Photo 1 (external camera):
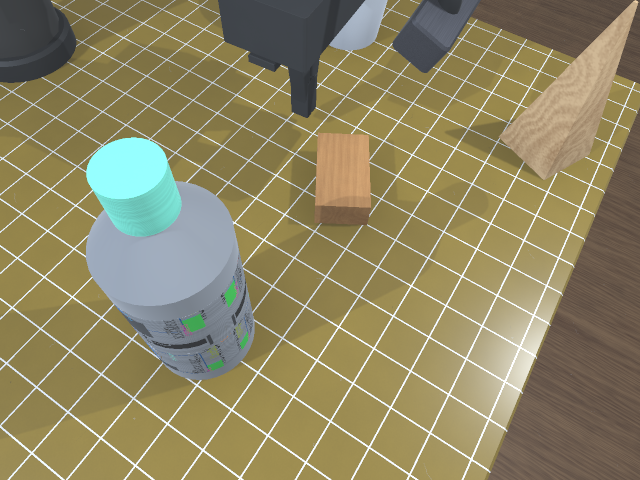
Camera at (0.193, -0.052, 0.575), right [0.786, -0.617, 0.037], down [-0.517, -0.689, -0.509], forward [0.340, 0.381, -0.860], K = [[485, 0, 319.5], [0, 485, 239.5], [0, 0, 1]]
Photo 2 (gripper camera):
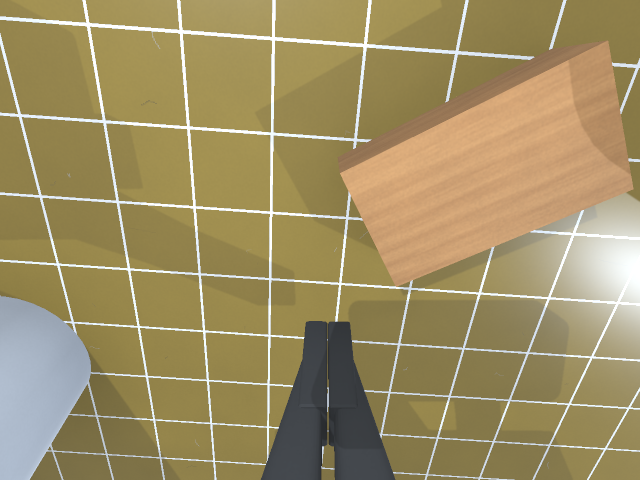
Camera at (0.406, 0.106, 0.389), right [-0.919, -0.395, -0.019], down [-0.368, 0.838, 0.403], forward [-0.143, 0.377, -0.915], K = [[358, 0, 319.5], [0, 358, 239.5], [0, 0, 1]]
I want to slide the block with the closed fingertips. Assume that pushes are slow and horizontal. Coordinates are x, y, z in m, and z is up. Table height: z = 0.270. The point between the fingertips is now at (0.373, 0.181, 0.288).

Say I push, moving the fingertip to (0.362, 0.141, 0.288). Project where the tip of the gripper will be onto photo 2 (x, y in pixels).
(410, 256)

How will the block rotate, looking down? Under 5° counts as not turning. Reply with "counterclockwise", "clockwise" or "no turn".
no turn

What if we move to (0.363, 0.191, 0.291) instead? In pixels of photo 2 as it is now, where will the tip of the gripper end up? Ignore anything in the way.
(342, 376)

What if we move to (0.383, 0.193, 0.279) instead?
(291, 339)
